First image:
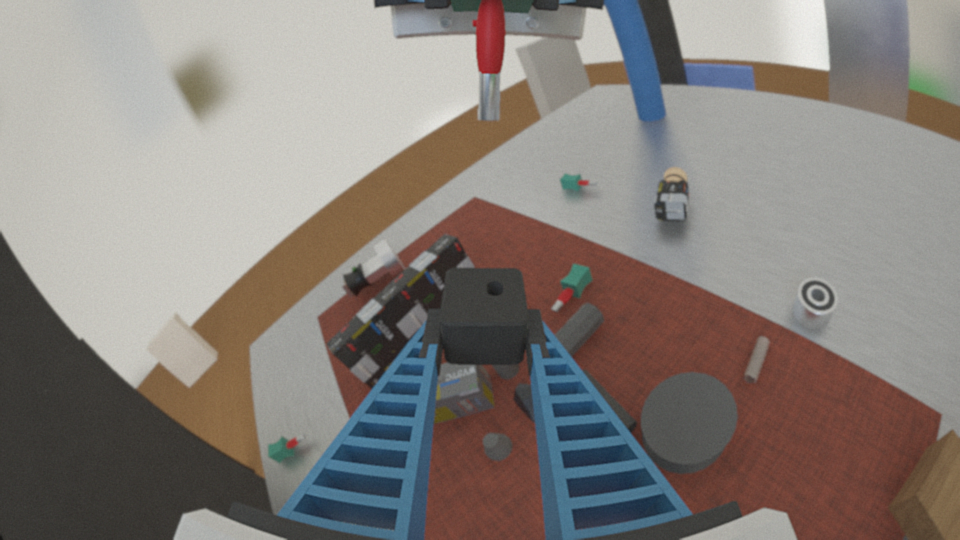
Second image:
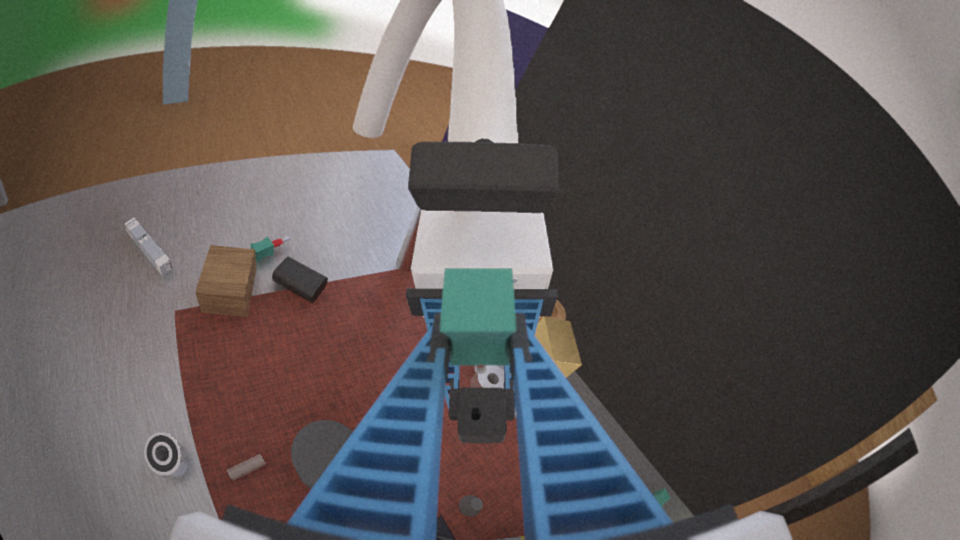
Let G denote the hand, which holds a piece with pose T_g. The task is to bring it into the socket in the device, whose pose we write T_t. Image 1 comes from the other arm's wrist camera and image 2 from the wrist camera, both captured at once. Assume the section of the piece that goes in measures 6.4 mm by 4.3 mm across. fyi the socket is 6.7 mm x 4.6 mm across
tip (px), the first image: (488, 119)
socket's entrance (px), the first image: (494, 288)
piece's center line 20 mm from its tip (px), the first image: (490, 27)
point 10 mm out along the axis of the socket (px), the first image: (495, 258)
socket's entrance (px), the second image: (475, 413)
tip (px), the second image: (480, 366)
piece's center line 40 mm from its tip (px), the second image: (478, 315)
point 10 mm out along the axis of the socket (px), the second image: (475, 406)
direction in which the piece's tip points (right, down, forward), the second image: [-0.01, 0.58, 0.81]
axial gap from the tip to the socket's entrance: 46.3 mm
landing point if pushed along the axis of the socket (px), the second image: (480, 408)
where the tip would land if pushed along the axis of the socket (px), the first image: (487, 294)
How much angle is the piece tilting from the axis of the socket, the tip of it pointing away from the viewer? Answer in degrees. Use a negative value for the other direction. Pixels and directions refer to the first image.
-8
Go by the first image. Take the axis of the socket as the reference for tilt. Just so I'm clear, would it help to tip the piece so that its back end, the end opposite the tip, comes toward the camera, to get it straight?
Yes
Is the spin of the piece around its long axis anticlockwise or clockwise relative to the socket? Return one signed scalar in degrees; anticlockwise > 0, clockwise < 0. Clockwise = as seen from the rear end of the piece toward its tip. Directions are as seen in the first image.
0
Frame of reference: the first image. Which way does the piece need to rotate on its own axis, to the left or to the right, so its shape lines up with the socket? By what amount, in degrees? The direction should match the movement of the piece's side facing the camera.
0°
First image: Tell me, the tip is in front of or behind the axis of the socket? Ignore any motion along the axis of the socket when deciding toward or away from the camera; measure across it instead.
in front
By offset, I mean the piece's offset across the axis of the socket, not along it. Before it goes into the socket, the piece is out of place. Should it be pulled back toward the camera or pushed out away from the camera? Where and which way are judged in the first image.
Pushed out
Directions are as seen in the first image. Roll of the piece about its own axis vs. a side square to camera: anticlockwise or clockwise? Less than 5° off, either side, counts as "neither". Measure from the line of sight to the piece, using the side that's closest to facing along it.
neither
